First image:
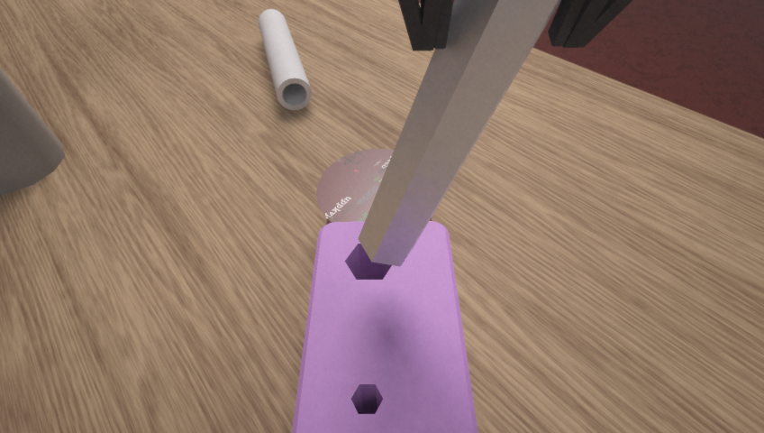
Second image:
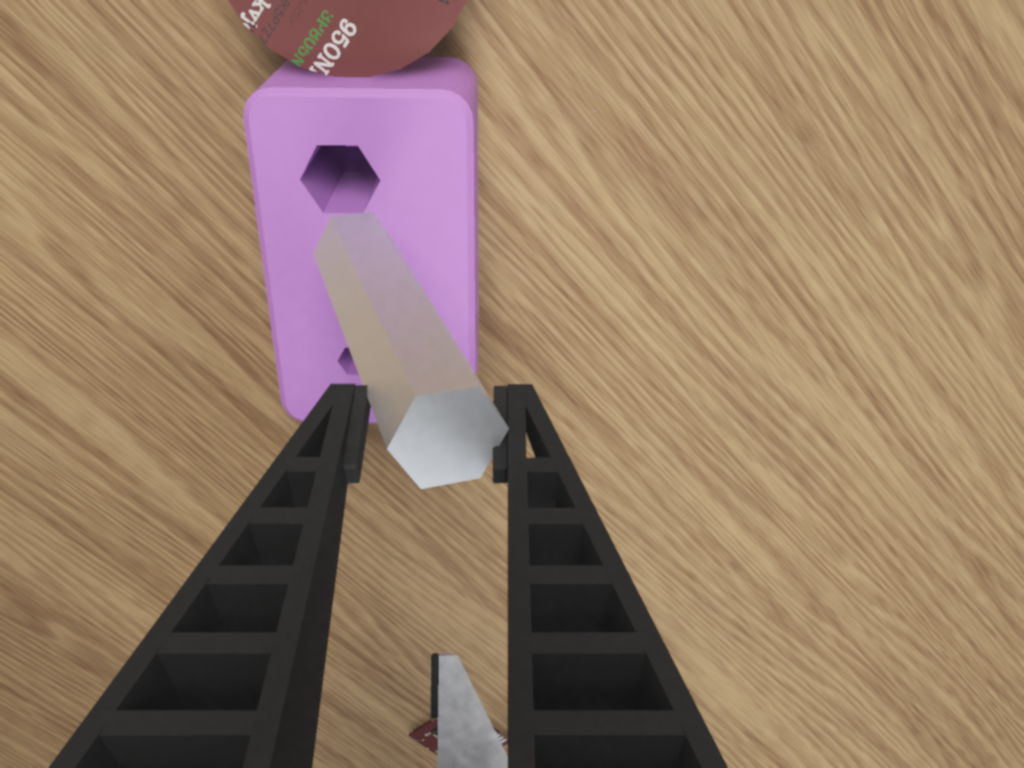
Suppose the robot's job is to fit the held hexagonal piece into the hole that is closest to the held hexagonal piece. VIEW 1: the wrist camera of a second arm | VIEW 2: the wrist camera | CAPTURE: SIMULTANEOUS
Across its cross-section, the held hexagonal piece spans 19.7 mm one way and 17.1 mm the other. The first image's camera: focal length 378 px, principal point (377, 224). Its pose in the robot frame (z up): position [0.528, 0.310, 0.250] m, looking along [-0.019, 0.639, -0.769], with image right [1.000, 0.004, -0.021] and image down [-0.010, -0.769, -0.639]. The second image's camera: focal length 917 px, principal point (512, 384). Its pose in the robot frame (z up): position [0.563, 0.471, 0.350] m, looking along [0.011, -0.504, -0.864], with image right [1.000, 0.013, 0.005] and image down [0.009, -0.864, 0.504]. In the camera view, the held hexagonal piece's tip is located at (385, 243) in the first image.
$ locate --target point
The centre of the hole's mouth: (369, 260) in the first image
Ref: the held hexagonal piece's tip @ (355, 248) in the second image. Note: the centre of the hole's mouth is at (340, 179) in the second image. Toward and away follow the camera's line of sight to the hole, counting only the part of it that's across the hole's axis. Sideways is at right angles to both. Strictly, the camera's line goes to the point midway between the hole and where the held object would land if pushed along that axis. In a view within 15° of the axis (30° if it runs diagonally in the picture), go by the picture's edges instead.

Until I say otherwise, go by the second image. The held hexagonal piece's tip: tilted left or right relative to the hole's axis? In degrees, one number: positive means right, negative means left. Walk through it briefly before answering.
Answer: Tip at (355, 248)
50 mm back along its center line: (398, 335)
If it were straight, that would be at (317, 347)
The difference has a component of 68.8 px right
At about 5.29 px/mm, that's 68.8 / 5.29 = 13.0 mm
Its tail end leans asin(13.0 / 50) = 15° that way, so its tip points left
Answer: -15
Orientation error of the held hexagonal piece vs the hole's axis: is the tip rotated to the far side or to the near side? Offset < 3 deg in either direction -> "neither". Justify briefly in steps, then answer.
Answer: Tip at (355, 248)
50 mm back along its center line: (398, 335)
If it were straight, that would be at (317, 347)
The difference has a component of 36.4 px to the near side
At about 4.58 px/mm, that's 36.4 / 4.58 = 7.9 mm
Its tail end leans asin(7.9 / 50) = 9° that way, so its tip points to the far side
Answer: Far side
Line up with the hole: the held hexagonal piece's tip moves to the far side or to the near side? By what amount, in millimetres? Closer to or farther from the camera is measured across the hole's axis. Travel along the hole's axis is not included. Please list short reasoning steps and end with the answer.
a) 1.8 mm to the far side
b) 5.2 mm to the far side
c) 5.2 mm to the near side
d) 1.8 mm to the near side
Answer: The second image: tip at (355, 248), hole at (340, 179)
The first image: tip at (385, 243), hole at (369, 260)
Let g be the gap along the axis, d the offset away from the second image's camera, and s the offset to the right in the second image
s ≈ 9.8 mm
In the second image it looks 12.6 mm out along the axis: 0.35 g + 0.94 d - 0.05 s = 12.6
In the first image it looks 5.4 mm out along the axis: 0.56 g - 0.71 d - 0.42 s = 5.4
Solving: g = 23.5 mm, d = 5.2 mm
Answer: c
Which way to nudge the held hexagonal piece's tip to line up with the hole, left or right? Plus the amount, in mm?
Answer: Left, 9.8 mm
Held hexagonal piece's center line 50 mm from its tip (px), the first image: (445, 123)
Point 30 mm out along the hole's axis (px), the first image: (366, 211)
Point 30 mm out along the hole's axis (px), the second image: (319, 221)
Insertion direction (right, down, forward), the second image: [-0.01, -0.50, 0.86]
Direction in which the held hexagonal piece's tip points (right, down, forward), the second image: [-0.31, -0.46, 0.83]
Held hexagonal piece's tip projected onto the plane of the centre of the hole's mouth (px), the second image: (367, 214)
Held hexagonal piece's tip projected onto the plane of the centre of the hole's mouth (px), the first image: (386, 280)
